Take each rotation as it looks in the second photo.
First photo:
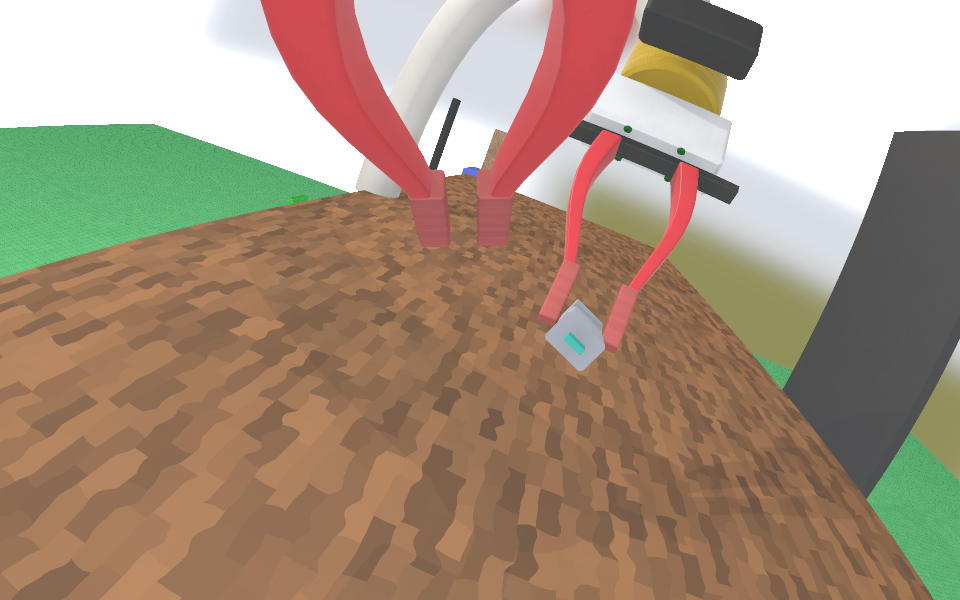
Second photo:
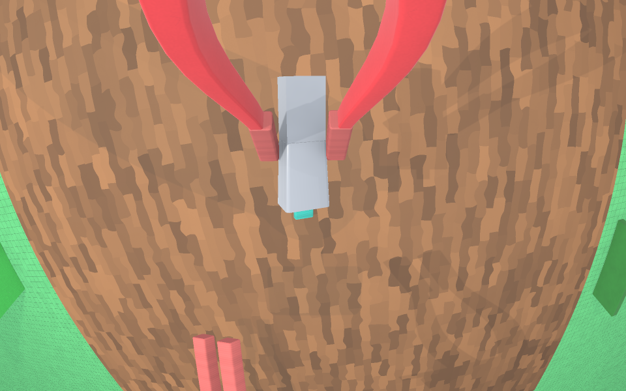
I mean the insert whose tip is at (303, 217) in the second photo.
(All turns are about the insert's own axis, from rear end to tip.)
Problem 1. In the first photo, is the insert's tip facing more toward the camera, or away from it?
toward

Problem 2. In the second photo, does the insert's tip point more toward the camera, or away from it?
away

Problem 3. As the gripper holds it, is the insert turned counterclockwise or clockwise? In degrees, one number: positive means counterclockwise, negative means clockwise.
21

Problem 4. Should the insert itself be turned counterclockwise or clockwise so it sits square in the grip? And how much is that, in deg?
clockwise, 21°
